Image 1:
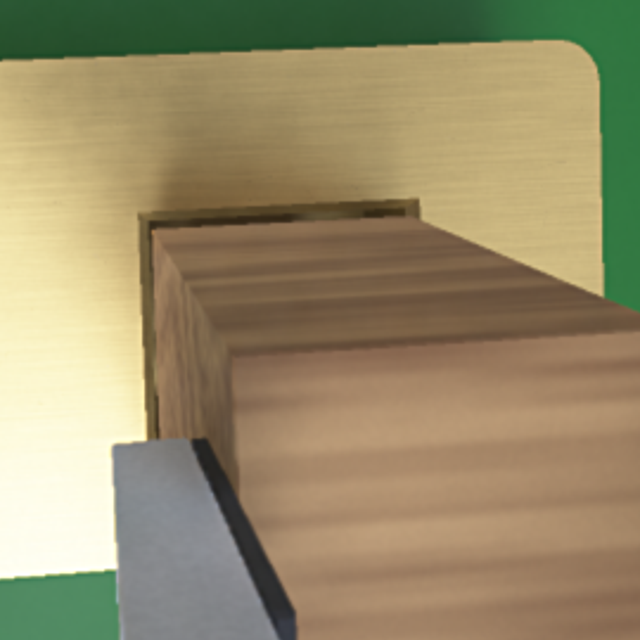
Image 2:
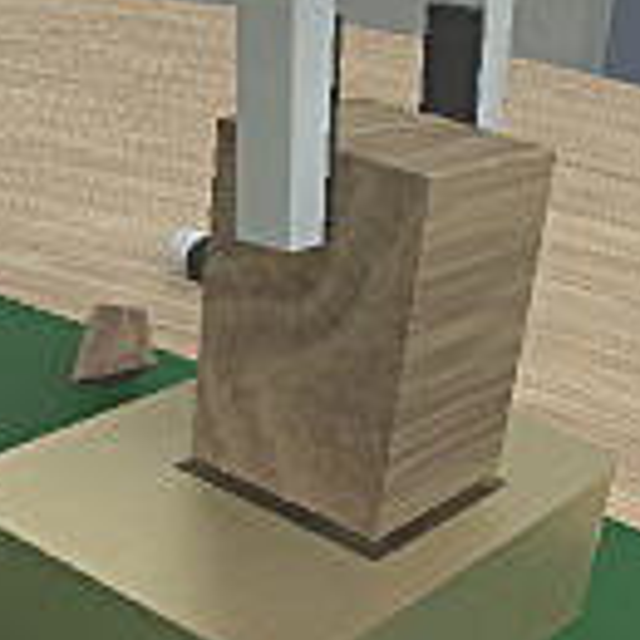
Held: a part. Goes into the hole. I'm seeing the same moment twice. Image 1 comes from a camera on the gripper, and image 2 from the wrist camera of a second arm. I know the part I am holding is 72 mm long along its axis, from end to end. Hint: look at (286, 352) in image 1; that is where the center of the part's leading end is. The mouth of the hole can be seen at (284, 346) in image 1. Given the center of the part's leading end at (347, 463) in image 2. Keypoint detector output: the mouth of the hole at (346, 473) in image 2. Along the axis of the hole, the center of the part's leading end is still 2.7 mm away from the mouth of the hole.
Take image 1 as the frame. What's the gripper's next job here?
It's lined up and straight, so push it straight in.

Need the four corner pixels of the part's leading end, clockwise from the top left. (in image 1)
(151, 229), (410, 215), (417, 471), (161, 490)

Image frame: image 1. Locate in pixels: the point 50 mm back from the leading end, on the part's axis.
(387, 473)

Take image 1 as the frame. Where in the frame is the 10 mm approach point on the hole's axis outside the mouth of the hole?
(299, 364)

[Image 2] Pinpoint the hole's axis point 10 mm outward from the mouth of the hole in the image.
(352, 431)

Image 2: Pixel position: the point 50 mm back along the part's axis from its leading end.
(378, 237)

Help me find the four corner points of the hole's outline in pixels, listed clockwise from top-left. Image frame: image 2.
(185, 466), (322, 406), (498, 481), (374, 555)

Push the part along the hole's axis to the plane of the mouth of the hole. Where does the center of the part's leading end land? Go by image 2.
(345, 474)

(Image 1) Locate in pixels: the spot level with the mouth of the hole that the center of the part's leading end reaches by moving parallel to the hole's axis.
(282, 347)

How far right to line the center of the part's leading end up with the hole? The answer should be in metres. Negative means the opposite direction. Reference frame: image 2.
0.000
